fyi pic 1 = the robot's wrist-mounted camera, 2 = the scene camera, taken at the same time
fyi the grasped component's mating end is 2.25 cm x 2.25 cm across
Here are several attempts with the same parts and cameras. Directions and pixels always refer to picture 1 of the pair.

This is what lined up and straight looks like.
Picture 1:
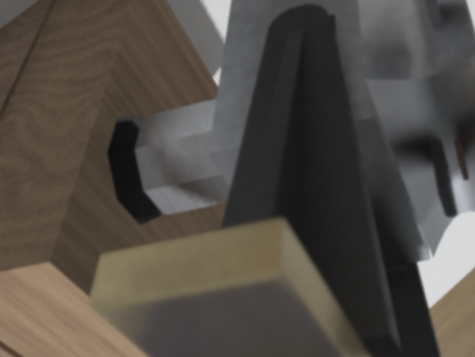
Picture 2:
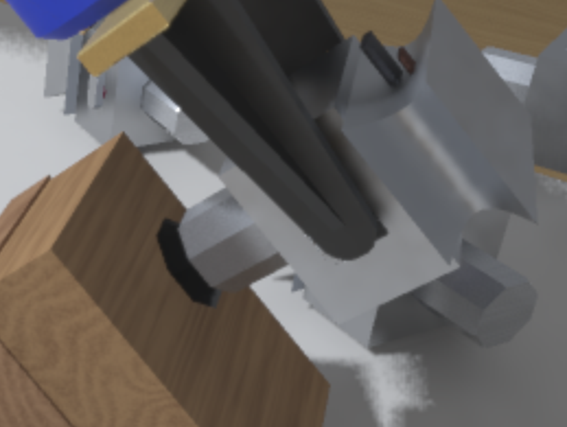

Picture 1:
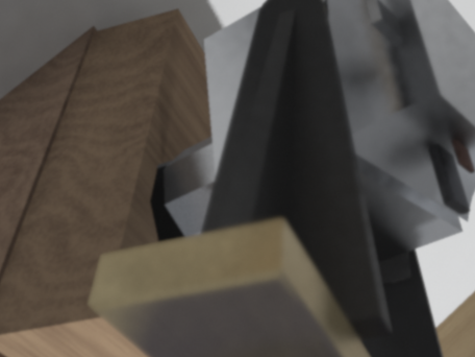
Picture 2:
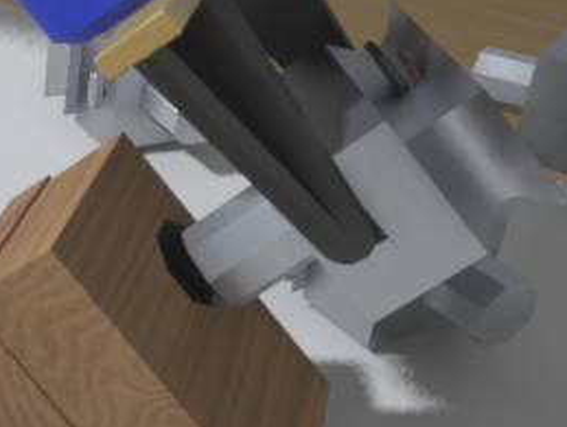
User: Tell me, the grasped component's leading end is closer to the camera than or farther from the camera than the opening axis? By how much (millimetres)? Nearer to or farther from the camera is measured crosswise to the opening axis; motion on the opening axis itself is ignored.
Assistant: farther, 3.5 mm
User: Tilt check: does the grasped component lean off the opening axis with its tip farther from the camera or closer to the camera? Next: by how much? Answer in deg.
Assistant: farther, 13°
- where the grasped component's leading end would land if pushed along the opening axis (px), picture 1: (182, 201)

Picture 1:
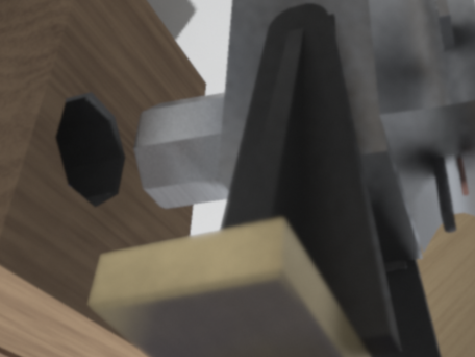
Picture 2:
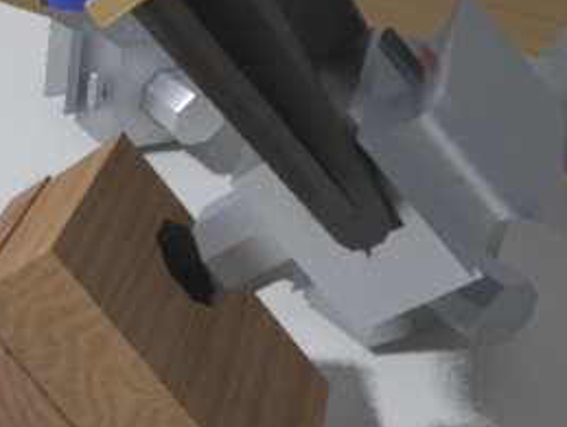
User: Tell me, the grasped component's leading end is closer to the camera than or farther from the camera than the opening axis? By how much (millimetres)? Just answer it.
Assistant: farther, 5.3 mm
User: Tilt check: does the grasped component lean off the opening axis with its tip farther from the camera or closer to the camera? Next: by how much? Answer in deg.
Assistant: closer, 2°
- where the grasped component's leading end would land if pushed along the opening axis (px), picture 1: (109, 165)

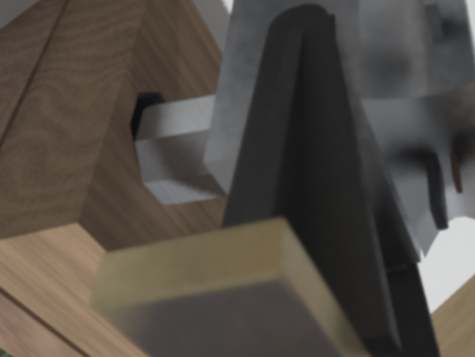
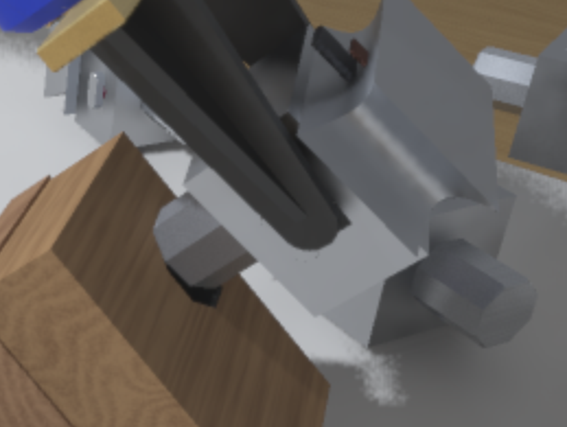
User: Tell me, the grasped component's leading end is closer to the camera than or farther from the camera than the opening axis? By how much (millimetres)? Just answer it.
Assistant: closer, 2.5 mm
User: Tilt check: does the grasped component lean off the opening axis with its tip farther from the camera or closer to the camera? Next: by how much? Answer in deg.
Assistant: farther, 2°
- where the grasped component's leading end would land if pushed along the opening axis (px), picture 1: (157, 154)

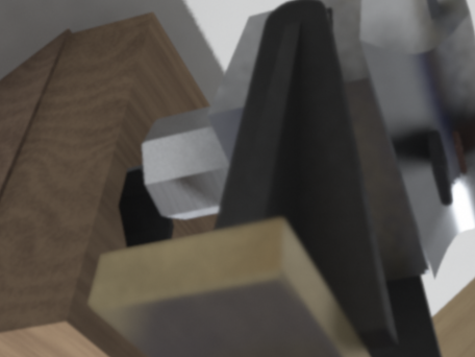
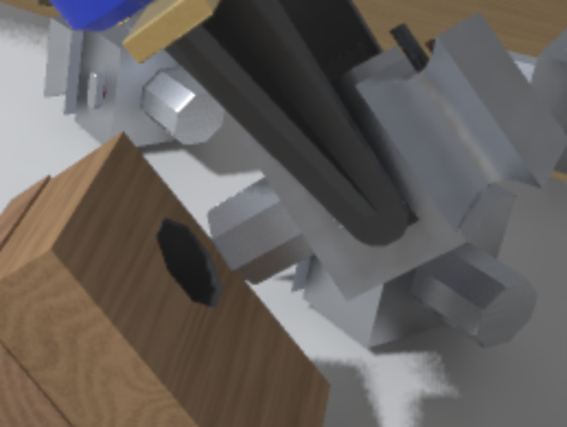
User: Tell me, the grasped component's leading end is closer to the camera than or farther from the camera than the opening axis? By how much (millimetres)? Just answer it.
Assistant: closer, 3.8 mm
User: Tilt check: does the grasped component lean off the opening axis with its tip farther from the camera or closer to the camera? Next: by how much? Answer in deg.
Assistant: farther, 1°
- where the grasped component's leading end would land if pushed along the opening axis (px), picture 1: (133, 177)
